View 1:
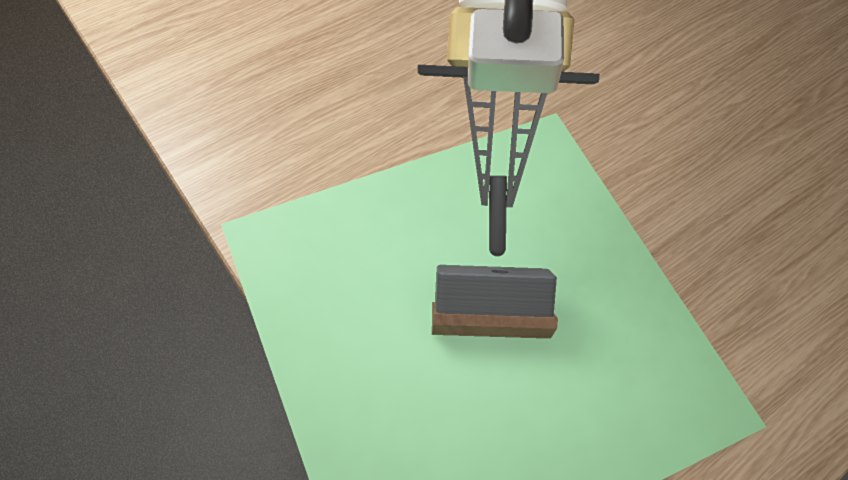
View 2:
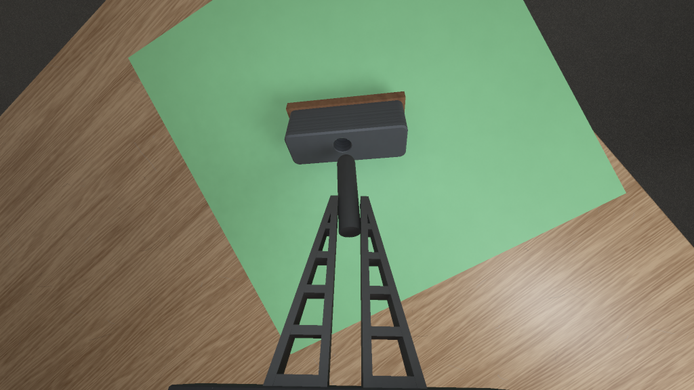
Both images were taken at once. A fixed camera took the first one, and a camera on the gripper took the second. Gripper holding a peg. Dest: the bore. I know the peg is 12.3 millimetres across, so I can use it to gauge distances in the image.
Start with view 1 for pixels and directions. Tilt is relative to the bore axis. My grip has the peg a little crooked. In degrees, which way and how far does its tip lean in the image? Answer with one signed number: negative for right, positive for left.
-3°

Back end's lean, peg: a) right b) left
b

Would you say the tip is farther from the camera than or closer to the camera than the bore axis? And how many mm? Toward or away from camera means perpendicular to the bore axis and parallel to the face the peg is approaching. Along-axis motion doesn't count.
farther, 1.0 mm

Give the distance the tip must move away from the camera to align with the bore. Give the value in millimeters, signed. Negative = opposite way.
-1.0

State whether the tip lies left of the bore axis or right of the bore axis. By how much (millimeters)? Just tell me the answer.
left, 2.6 mm

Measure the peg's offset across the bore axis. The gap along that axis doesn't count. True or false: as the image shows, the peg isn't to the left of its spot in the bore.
False
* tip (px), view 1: (497, 256)
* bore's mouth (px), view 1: (500, 271)
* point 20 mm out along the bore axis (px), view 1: (501, 243)
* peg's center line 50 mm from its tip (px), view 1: (498, 186)
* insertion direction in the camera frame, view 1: [-0.04, 0.98, 0.18]
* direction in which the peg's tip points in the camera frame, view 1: [0.01, 0.99, 0.17]
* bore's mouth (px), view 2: (342, 145)
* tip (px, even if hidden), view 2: (345, 157)
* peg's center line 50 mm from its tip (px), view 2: (349, 220)
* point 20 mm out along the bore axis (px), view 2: (341, 166)
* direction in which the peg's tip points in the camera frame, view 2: [-0.05, -0.81, 0.59]
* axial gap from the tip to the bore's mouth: 10.6 mm
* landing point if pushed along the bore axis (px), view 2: (346, 146)
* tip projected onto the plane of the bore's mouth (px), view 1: (496, 270)

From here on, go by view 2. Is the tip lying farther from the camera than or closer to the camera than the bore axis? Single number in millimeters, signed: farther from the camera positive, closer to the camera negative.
1.0
